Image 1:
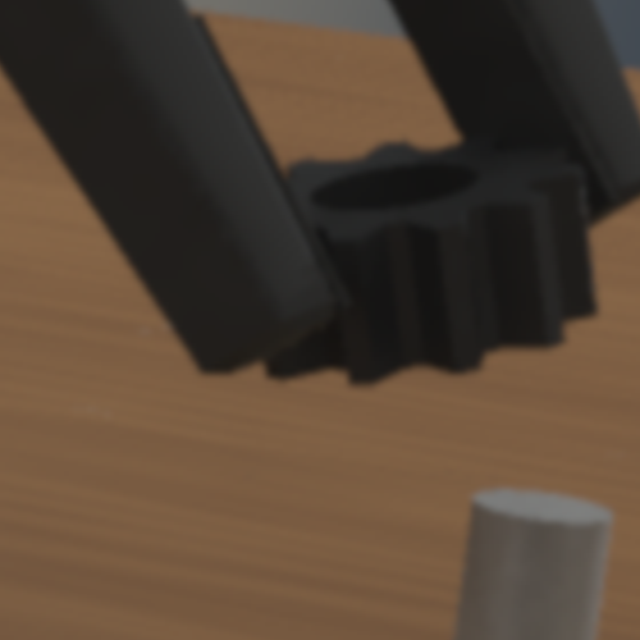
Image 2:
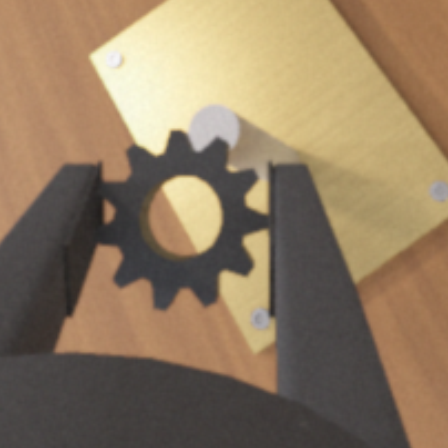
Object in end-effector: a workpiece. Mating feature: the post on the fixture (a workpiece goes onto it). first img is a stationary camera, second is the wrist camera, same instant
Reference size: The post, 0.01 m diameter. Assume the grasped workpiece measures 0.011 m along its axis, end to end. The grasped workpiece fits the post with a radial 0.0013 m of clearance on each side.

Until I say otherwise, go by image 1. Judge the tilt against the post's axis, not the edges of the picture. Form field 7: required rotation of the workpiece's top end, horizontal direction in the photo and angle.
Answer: Right, 13.8°
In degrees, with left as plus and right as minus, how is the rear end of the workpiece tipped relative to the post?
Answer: +13.8°
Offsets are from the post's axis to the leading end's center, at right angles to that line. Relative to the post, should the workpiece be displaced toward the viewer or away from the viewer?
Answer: Toward the viewer
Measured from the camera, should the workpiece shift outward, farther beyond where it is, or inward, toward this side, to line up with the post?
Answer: Inward
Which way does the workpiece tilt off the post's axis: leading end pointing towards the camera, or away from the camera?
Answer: away
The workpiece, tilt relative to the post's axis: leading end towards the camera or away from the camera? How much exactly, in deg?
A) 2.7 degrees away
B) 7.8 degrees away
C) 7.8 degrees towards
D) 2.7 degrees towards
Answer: B
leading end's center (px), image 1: (412, 328)
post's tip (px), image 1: (542, 506)
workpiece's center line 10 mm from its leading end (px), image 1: (396, 202)
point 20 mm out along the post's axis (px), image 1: (579, 238)
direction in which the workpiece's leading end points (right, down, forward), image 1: [0.19, 0.95, 0.26]
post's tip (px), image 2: (213, 130)
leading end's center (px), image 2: (186, 215)
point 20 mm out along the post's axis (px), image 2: (174, 111)
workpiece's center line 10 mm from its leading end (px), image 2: (181, 217)
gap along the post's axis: 1.00 cm
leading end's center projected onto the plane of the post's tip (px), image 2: (205, 219)
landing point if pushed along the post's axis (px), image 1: (395, 457)
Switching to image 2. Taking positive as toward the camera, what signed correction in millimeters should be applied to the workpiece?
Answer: -4.2 mm
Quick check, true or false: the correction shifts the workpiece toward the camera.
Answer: False
